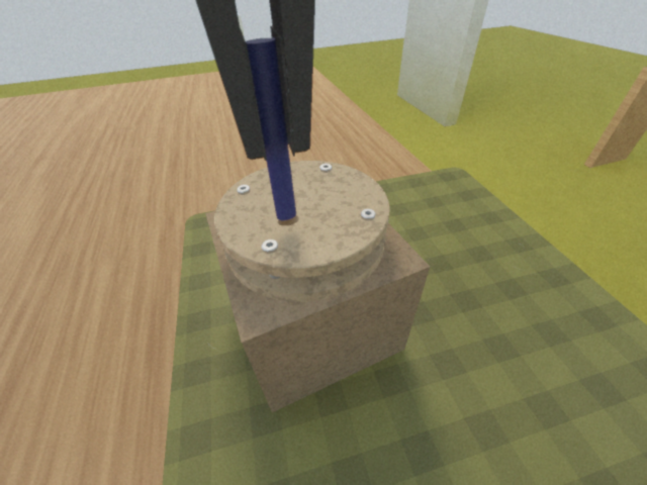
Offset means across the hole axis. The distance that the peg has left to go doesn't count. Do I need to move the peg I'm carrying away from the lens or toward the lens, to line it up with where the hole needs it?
I need to move it away from the lens.

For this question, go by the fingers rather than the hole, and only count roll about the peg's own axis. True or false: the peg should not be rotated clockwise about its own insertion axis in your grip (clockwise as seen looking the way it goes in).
False

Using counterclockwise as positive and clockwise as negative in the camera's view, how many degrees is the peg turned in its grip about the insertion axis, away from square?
+10°
